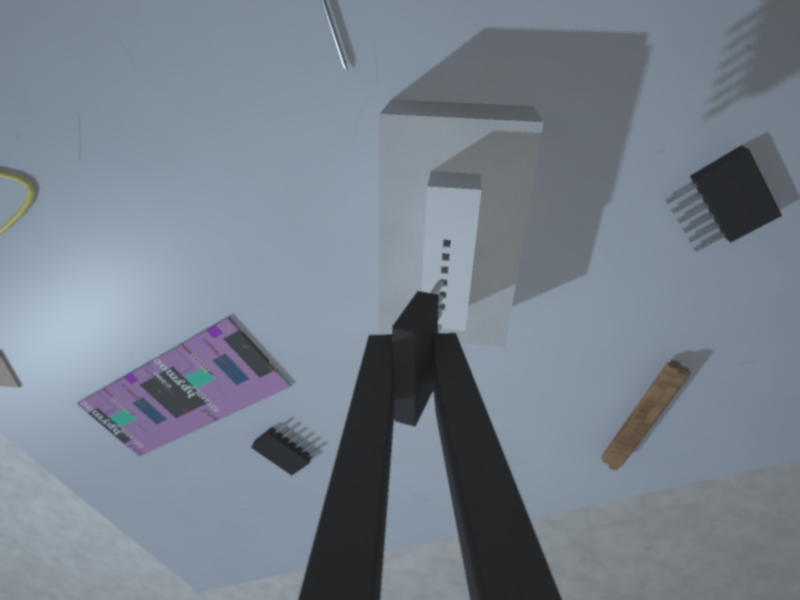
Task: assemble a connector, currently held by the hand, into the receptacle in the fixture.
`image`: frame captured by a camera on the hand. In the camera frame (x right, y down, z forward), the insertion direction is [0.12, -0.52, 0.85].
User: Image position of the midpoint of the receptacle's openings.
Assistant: (444, 276)
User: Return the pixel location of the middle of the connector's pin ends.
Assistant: (439, 319)
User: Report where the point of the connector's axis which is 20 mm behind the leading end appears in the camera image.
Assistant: (417, 356)
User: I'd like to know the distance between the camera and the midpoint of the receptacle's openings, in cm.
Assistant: 17.3 cm
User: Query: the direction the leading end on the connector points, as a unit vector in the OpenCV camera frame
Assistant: [0.37, -0.48, 0.80]
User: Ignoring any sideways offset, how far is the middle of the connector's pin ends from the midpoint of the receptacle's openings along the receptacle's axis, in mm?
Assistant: 27.0 mm
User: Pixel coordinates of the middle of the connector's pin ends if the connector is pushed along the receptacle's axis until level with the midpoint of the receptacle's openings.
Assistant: (443, 276)
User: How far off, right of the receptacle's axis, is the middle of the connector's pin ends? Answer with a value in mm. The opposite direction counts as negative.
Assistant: -0.2
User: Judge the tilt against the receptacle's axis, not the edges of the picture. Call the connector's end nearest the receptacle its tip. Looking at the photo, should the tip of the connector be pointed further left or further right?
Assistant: It should be pointed further left.
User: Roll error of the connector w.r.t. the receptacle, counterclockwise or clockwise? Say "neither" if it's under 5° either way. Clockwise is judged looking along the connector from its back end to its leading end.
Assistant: neither
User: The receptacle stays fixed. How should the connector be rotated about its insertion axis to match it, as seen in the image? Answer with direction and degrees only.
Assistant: clockwise 2 degrees
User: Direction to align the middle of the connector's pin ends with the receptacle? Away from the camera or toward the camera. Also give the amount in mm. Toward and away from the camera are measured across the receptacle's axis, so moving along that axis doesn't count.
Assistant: 0.2 mm toward
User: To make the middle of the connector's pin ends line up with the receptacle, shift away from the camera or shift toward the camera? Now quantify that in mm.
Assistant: 0.2 mm toward
